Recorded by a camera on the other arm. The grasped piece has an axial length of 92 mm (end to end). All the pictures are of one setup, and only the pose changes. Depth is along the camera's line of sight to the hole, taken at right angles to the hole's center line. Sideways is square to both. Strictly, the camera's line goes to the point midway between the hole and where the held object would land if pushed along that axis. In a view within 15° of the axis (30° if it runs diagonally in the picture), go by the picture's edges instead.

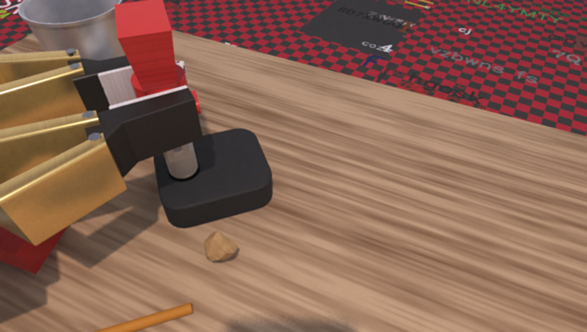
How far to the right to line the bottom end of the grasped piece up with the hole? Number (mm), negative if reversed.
0.0
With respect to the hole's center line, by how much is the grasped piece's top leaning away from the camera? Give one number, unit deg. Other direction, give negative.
0
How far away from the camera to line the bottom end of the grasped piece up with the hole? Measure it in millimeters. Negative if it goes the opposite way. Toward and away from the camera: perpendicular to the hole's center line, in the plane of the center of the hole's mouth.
0.0

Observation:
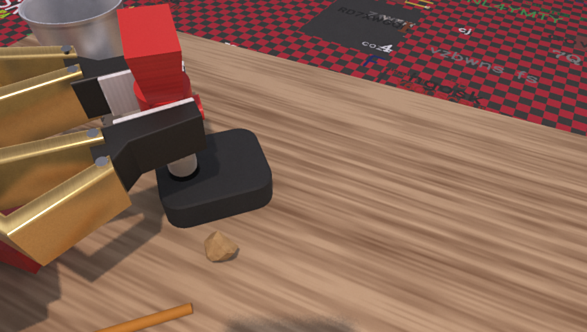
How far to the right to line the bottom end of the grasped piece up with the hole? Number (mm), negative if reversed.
0.0
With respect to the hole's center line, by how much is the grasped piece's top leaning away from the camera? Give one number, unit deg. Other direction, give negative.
-9
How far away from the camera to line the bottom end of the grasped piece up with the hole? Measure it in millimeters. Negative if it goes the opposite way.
0.0

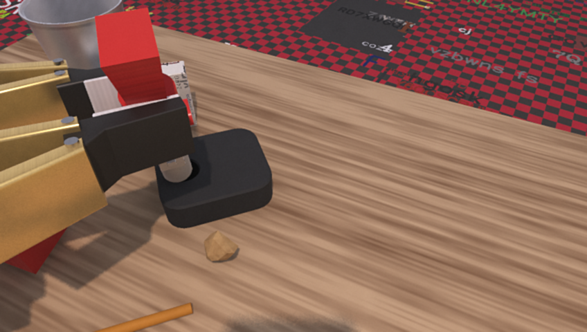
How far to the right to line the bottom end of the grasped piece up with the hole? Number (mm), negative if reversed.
3.6
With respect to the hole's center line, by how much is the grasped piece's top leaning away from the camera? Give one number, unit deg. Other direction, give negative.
-9
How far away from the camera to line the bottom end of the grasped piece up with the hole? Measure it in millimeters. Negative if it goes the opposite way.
3.4

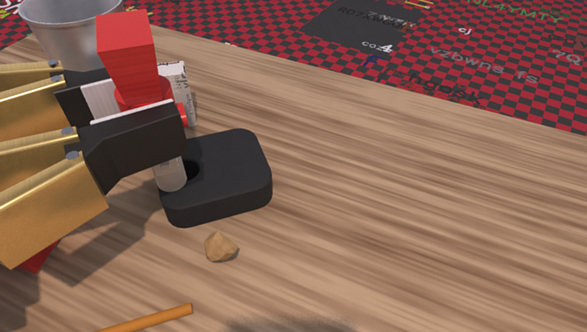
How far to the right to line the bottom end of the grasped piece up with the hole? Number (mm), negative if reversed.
8.0
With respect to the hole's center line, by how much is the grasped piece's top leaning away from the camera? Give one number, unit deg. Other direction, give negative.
0
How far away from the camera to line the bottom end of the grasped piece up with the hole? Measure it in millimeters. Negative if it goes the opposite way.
7.1

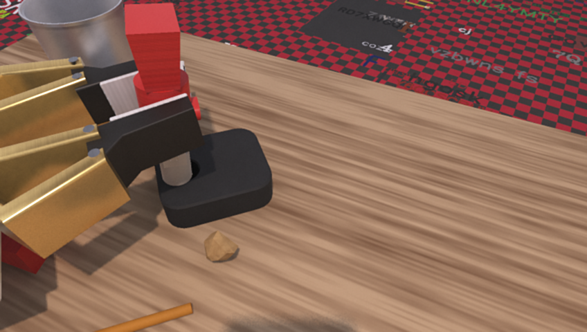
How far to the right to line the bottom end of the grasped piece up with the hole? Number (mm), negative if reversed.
4.5
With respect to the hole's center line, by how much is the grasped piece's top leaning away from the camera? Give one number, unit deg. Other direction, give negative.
2
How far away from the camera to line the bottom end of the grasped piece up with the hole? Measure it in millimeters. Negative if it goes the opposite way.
4.5

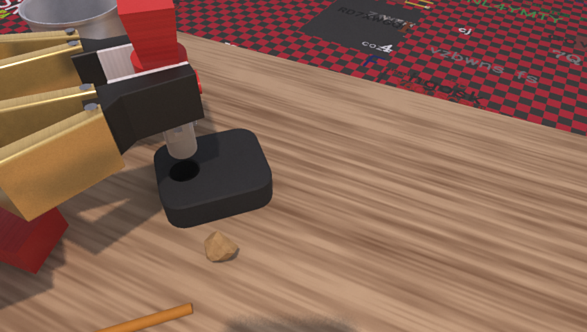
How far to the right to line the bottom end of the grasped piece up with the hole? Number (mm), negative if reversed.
-2.5
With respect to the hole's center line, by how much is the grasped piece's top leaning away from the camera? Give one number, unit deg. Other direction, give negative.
-4
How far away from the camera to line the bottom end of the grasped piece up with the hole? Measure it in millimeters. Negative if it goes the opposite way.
-5.7

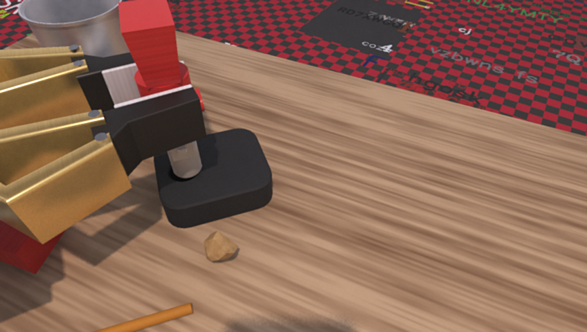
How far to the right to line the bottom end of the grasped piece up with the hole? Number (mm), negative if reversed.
-2.2
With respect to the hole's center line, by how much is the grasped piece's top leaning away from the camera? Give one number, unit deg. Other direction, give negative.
2
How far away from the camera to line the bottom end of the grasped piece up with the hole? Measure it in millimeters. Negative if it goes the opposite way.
1.0
